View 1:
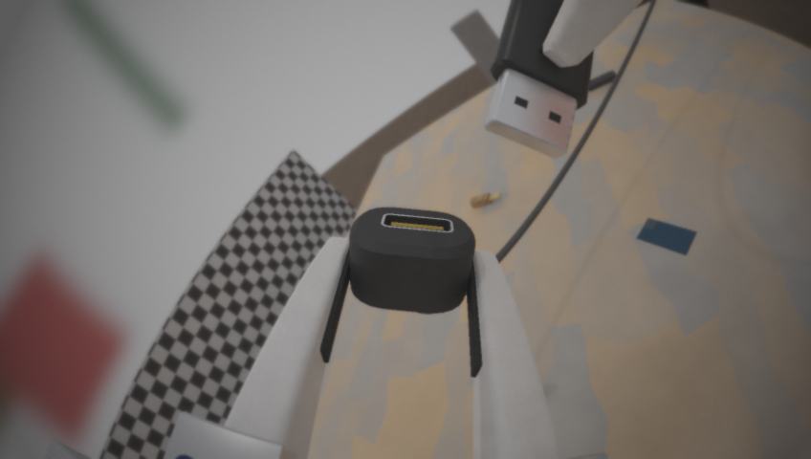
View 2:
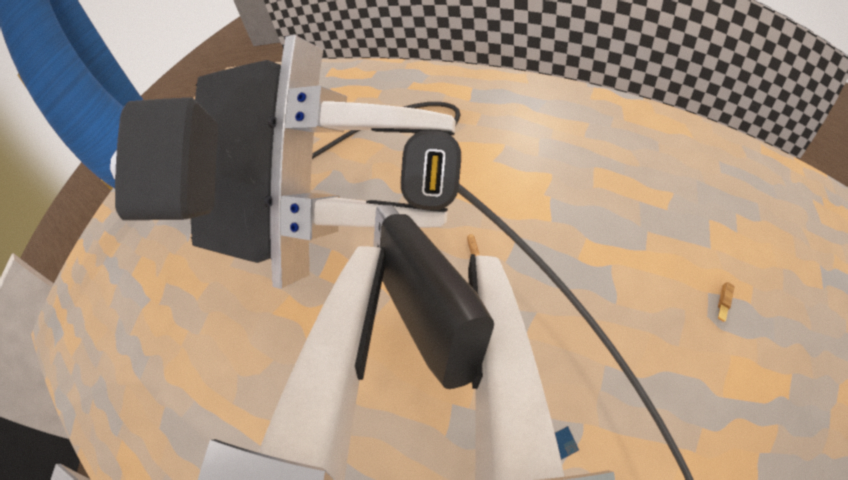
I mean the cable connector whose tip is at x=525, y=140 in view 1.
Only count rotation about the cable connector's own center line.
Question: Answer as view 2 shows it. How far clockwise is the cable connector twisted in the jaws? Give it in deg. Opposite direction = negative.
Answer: 4
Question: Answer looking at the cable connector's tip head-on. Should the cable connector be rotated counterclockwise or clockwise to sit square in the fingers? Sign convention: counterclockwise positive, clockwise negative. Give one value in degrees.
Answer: -4
